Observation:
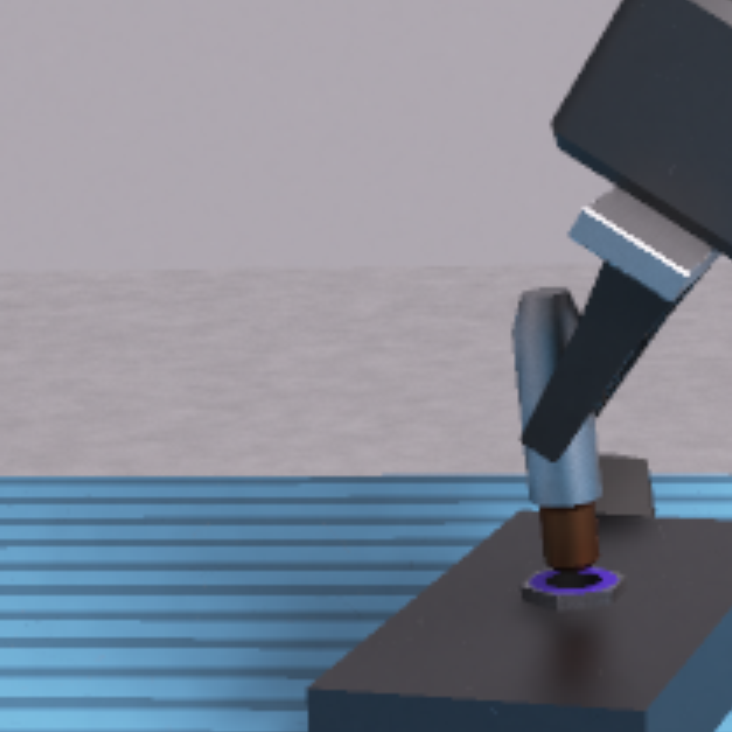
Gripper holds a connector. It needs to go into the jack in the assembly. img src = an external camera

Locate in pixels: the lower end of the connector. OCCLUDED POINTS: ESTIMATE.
(573, 567)
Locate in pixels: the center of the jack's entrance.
(573, 580)
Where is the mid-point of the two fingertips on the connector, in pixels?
(554, 435)
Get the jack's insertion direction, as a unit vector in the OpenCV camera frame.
[0.03, 0.98, 0.18]
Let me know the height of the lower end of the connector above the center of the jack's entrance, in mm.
2.7
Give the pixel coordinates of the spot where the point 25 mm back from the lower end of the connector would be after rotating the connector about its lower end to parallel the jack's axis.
(568, 440)
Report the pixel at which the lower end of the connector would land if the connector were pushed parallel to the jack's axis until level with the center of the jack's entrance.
(573, 580)
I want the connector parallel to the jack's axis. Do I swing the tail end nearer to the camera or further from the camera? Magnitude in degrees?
1 degree nearer
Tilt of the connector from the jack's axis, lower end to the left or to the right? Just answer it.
Right
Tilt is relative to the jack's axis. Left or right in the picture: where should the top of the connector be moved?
Right
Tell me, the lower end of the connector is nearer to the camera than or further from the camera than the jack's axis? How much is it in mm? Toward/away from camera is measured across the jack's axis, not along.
Can't tell exactly from this view: somewhere between 2.0 mm nearer and 8.0 mm further. A closer look or another angle would help.
